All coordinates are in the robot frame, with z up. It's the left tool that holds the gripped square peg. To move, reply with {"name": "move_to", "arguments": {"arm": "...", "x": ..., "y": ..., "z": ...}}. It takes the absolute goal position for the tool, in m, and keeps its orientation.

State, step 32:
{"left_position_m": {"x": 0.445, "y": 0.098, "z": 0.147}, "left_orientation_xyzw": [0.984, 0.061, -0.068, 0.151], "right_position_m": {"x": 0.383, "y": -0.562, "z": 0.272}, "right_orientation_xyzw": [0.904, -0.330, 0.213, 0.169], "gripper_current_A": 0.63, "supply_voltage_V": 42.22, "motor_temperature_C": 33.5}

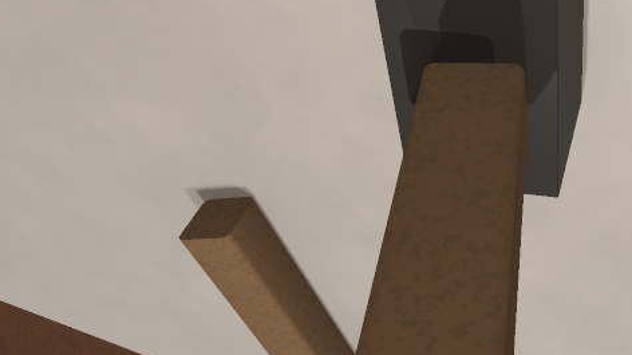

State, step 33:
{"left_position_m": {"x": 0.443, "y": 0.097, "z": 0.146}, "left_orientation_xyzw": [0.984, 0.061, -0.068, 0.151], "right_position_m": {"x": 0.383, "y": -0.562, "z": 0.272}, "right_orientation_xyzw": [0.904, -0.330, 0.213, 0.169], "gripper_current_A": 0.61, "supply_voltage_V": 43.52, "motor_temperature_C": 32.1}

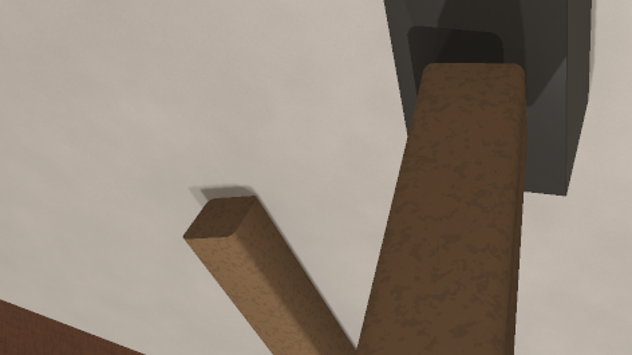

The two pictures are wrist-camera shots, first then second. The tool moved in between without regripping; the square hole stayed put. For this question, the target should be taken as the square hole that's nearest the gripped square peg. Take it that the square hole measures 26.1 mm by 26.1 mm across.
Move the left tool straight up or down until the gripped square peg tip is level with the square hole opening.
{"name": "move_to", "arguments": {"arm": "left", "x": 0.443, "y": 0.097, "z": 0.133}}

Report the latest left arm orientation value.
[0.984, 0.061, -0.068, 0.151]
